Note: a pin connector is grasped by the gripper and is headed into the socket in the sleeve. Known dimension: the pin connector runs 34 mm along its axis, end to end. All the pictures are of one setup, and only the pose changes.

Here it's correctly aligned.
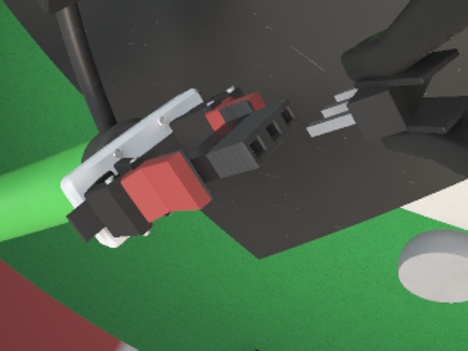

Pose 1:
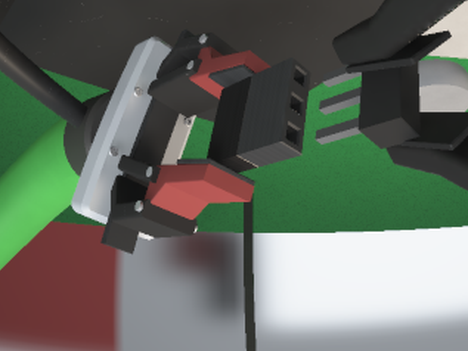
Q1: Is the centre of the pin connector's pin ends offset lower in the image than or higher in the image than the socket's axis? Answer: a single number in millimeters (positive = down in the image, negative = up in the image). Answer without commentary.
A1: 4
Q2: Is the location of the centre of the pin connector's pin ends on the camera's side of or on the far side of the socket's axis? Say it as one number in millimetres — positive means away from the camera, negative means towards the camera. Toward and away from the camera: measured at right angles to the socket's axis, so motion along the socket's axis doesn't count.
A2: 3
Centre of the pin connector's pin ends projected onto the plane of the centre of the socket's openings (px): [306, 113]
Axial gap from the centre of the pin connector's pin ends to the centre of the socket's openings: 8 mm

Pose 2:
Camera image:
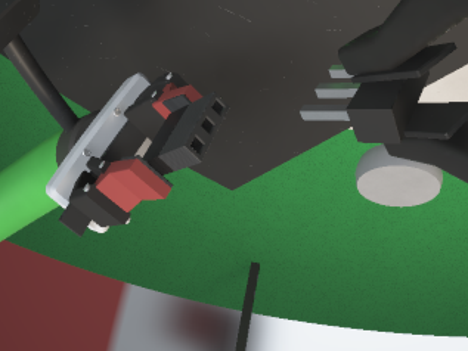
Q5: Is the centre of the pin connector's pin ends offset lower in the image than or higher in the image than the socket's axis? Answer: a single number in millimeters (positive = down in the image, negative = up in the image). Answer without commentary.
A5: 3
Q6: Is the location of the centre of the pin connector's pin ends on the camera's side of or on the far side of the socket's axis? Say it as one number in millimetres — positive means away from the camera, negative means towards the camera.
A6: -7
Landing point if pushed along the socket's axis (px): [200, 136]
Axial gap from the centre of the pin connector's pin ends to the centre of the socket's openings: 67 mm

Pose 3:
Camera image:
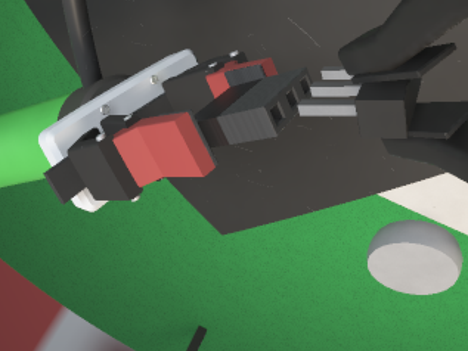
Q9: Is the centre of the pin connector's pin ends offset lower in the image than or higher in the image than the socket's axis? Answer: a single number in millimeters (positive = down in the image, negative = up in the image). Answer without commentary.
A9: -2
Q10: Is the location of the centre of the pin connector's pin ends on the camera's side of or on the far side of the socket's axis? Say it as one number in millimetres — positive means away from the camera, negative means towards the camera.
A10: -4
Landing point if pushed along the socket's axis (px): [286, 95]
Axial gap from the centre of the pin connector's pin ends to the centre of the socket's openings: 11 mm

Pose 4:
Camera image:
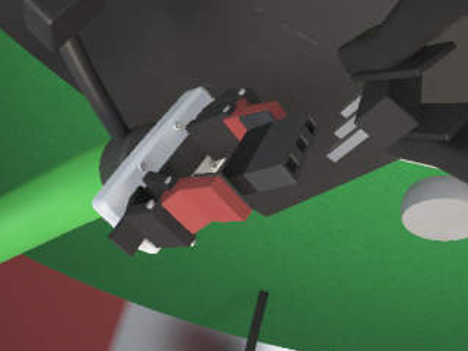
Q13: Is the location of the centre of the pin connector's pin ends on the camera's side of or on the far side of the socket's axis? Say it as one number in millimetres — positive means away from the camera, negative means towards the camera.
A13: -16
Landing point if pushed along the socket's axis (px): [278, 151]
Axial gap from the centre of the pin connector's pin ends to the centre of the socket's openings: 29 mm

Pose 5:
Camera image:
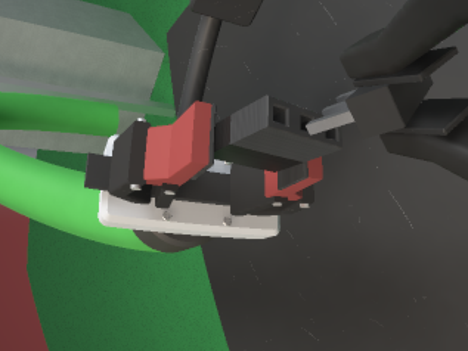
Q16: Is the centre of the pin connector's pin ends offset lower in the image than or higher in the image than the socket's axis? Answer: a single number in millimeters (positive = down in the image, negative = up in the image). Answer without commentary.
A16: -1
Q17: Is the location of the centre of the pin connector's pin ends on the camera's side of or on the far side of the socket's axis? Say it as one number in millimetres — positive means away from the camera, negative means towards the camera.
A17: 7
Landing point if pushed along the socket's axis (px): [318, 116]
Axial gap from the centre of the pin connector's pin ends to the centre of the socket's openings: 4 mm
